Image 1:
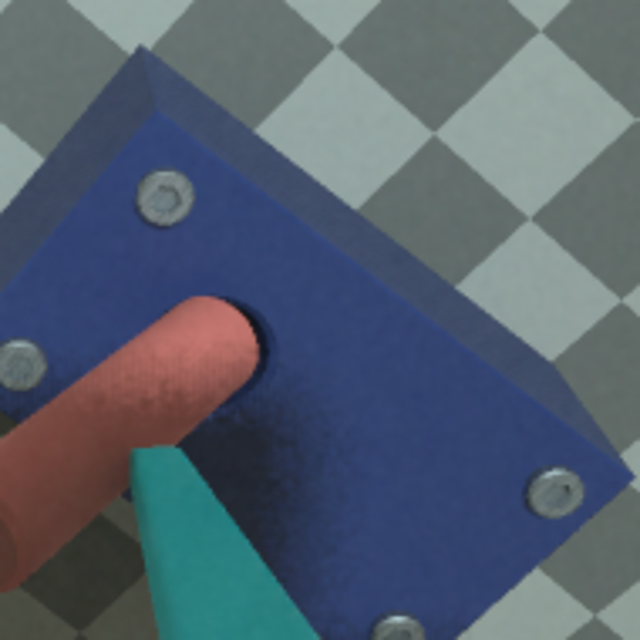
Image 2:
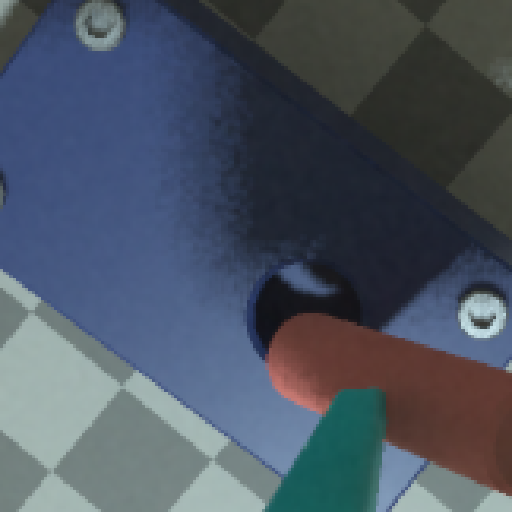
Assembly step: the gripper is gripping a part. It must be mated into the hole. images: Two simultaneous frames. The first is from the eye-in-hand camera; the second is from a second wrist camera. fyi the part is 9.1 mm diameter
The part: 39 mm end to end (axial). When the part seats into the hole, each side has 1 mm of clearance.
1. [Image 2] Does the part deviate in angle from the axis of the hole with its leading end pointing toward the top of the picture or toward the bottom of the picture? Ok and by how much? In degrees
down, 2°

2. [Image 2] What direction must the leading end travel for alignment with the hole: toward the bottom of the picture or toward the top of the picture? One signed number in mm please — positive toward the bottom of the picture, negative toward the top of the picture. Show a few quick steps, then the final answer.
Leading end at [305, 356], hole at [307, 318]
Gap along the axis ≈ 3.3 mm
Pushed straight in, it lands at [308, 349]
Its miss has a component of 30.9 px toward the bottom of the picture
Scale that way ≈ 9.63 px/mm
Offset = 30.9 / 9.63 = 3.2 mm
=> -3.2

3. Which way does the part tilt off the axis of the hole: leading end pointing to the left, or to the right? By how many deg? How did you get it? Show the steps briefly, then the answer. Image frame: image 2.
Leading end at [305, 356]
30 mm back along its center line: [473, 419]
If it were straight, that would be at [274, 446]
The difference has a component of 196.8 px to the right
At about 12.54 px/mm, that's 196.8 / 12.54 = 15.7 mm
Its rear end leans asin(15.7 / 30) = 32° that way, so its leading end points to the left
=> left, 32°

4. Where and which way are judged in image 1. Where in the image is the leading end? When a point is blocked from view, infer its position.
[213, 341]

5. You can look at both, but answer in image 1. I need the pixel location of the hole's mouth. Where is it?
[209, 358]

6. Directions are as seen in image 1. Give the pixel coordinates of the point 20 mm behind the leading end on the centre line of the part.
[102, 432]

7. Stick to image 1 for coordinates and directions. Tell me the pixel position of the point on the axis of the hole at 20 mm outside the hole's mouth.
[233, 461]

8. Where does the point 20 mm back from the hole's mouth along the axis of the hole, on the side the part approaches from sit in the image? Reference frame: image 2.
[288, 365]

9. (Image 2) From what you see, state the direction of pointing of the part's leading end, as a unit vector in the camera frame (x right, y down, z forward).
[-0.49, -0.10, 0.87]

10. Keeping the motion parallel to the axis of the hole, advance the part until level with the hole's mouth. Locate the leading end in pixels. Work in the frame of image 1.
[210, 326]

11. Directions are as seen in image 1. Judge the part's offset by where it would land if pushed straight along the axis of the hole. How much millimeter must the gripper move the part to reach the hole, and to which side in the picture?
0.8 mm to the left

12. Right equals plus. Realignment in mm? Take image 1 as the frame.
-0.8 mm
